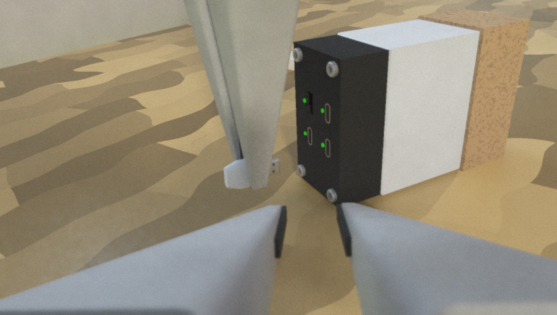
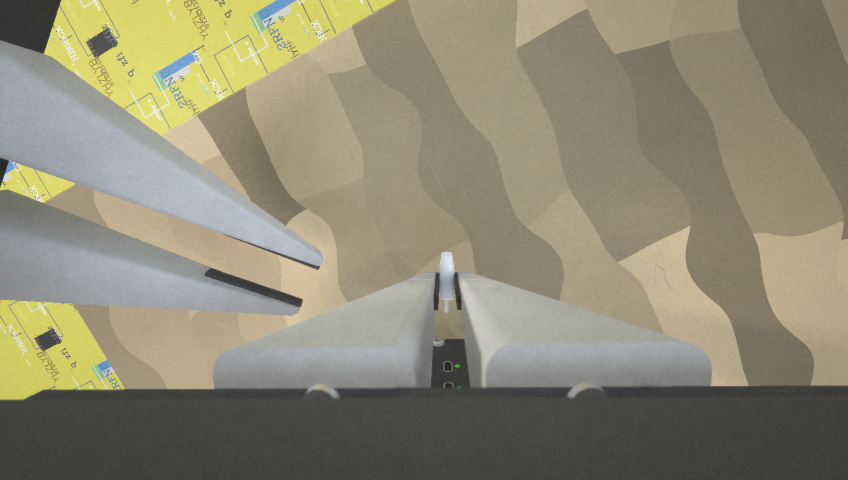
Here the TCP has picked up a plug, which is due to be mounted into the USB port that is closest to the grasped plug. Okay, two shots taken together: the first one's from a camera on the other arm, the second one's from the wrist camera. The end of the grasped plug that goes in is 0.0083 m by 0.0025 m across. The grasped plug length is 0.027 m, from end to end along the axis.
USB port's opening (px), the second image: [448, 366]
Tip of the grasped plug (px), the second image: [446, 309]
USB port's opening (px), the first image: [327, 148]
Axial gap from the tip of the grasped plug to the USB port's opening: 0.027 m
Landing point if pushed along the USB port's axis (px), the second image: [448, 364]
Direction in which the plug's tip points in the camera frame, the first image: [0.90, -0.21, 0.37]
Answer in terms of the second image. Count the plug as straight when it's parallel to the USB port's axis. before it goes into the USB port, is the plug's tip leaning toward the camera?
no
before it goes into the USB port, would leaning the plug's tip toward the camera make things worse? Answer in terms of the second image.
no
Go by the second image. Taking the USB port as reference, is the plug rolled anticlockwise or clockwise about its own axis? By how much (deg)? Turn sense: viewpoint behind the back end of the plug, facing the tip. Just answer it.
0.0 deg
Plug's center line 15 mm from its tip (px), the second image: [446, 278]
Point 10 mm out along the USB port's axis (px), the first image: [310, 153]
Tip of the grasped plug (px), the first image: [278, 165]
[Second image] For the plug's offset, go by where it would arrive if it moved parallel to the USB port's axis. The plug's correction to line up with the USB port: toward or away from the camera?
Toward
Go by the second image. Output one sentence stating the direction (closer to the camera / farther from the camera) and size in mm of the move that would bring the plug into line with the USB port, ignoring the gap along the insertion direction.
Move it 2 mm closer to the camera.
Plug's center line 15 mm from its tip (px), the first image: [249, 172]
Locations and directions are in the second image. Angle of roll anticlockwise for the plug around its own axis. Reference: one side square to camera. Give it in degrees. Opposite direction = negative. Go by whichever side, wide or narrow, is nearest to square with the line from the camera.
0.6
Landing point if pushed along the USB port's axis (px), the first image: [327, 151]
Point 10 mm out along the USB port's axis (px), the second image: [447, 346]
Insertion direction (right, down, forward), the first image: [0.89, -0.25, 0.39]
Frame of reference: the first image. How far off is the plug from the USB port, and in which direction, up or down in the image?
2 mm down
